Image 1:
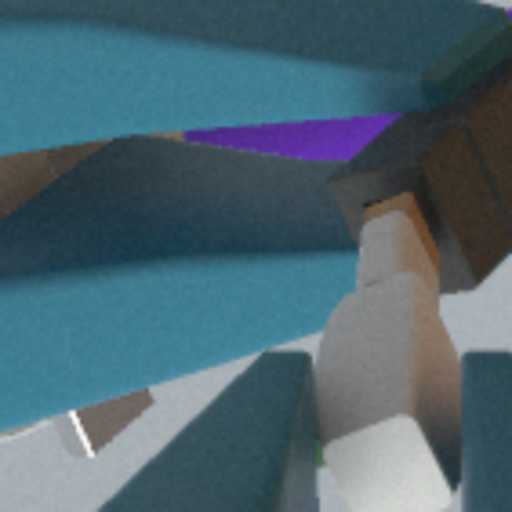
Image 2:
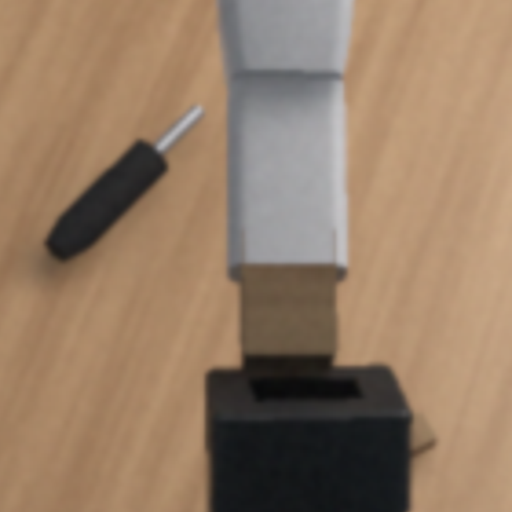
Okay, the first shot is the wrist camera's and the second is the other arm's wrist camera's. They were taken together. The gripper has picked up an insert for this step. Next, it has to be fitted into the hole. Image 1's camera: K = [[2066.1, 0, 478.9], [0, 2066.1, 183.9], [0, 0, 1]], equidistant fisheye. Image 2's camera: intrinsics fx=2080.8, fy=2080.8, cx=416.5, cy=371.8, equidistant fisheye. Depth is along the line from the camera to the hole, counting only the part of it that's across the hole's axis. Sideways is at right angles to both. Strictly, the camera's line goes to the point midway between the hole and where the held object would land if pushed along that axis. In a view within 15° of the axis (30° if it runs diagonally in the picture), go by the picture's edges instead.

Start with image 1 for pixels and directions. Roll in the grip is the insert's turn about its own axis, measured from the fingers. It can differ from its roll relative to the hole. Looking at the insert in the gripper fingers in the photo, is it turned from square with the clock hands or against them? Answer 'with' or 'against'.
against
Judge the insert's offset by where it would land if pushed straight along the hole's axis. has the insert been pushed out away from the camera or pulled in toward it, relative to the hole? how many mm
pulled in toward the camera, 2.4 mm
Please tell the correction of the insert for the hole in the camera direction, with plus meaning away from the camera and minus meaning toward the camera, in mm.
+2.4 mm
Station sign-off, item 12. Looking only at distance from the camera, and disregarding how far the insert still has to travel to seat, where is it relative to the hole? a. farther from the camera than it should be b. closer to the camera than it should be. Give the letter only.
b
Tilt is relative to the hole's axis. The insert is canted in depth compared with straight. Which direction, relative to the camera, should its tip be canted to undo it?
Toward the camera
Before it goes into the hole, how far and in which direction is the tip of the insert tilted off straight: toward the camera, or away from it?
30° away from the camera
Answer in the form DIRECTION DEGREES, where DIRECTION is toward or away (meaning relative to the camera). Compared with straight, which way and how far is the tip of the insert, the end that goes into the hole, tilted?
away 30
